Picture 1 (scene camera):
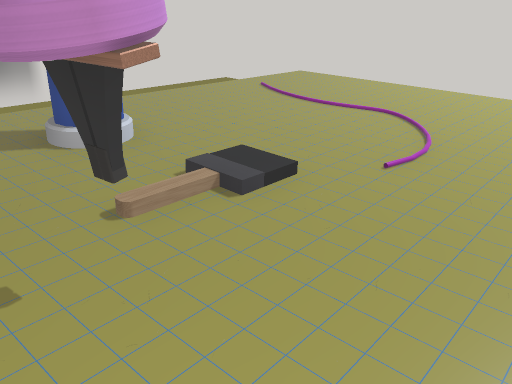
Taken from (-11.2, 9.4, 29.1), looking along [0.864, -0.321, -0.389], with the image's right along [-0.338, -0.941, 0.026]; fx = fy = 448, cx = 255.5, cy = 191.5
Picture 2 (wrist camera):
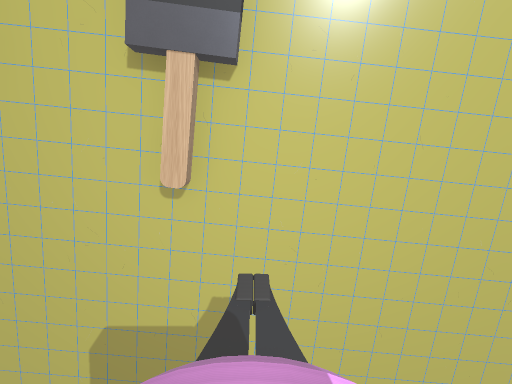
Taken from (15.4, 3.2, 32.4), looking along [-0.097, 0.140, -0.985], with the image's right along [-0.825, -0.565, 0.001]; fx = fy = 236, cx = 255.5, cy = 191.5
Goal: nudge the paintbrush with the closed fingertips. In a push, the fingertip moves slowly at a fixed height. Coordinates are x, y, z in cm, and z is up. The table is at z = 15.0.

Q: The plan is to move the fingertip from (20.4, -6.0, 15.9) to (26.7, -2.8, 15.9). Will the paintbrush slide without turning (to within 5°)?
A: No
